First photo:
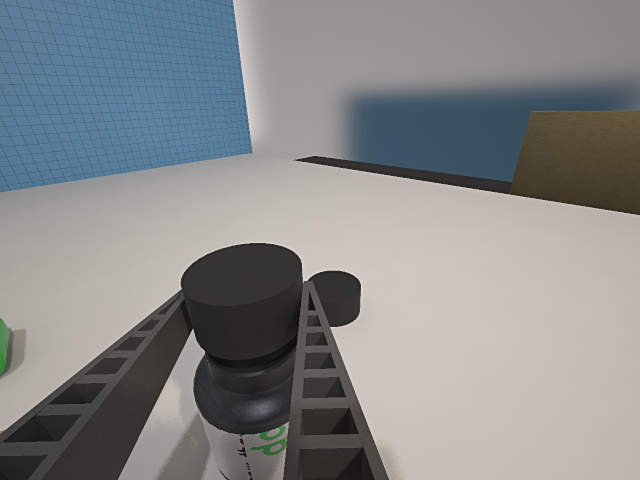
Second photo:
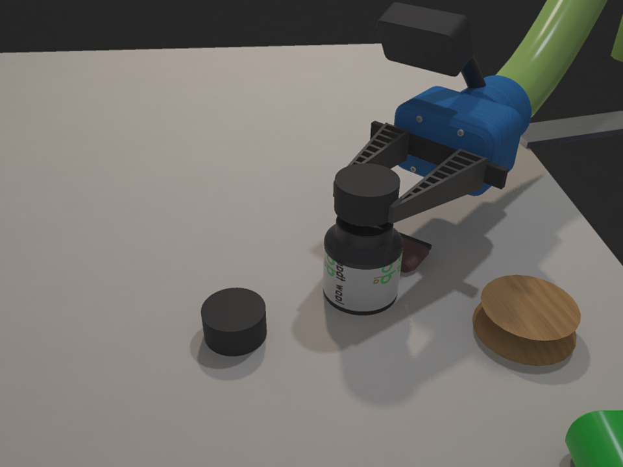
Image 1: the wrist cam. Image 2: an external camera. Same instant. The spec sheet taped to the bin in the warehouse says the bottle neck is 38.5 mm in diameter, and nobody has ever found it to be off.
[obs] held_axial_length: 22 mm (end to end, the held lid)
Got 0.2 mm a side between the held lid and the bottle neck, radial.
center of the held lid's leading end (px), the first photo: [251, 317]
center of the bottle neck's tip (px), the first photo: [254, 334]
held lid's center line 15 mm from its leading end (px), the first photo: [246, 285]
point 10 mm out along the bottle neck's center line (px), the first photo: [251, 315]
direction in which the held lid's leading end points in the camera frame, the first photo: [0.02, 0.90, 0.44]
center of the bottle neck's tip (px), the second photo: [364, 220]
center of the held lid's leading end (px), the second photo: [365, 208]
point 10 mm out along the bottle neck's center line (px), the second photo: [365, 207]
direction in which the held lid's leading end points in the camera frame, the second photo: [0.00, 0.81, 0.58]
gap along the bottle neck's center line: 9.2 mm
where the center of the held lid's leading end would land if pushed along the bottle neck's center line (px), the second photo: [364, 220]
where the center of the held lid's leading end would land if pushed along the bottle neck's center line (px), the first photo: [254, 334]
